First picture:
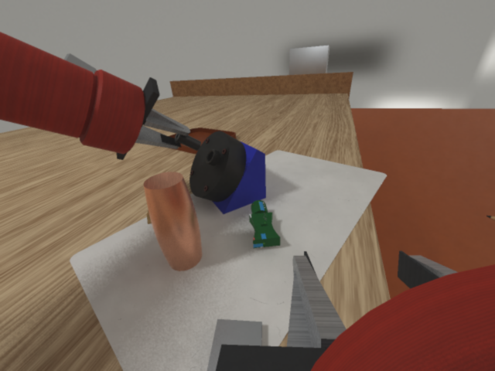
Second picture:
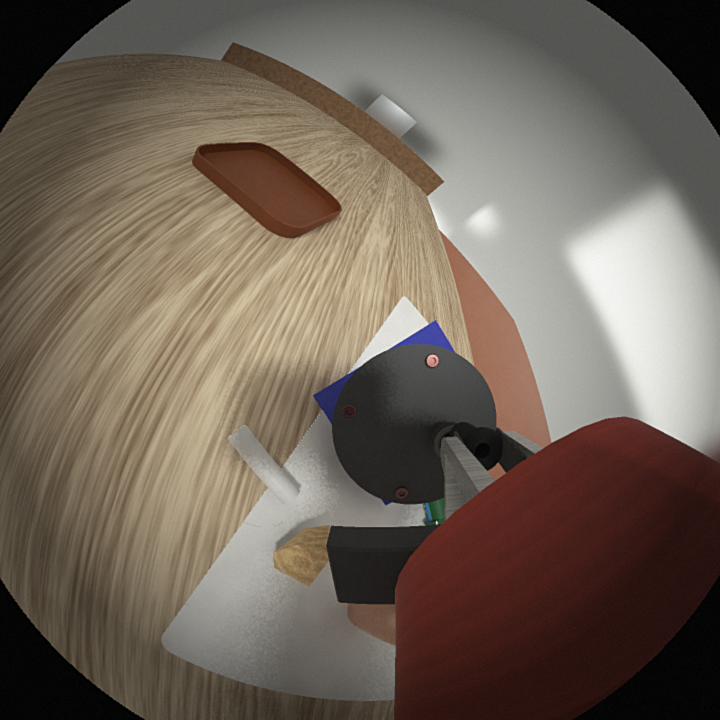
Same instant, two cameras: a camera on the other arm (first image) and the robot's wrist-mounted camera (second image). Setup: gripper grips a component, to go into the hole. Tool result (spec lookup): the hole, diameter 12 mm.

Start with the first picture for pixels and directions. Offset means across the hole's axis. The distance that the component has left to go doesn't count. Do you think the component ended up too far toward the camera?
No

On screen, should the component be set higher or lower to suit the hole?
lower

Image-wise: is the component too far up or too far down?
Too far up

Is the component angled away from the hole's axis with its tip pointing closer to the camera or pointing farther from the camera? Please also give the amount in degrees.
Closer, 4 degrees
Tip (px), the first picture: (198, 146)
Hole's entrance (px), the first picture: (209, 155)
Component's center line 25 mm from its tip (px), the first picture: (178, 136)
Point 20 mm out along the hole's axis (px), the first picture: (194, 149)
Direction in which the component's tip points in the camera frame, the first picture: [0.75, 0.31, 0.58]
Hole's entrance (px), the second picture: (452, 444)
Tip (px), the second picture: (462, 435)
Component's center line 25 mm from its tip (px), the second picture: (481, 450)
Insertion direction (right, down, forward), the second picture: [0.09, 0.02, 1.00]
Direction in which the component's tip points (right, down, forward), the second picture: [0.11, 0.09, 0.99]
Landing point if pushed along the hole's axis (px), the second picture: (453, 427)
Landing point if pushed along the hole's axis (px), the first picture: (209, 150)

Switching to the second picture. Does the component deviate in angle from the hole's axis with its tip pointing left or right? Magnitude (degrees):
Right, 1 degree
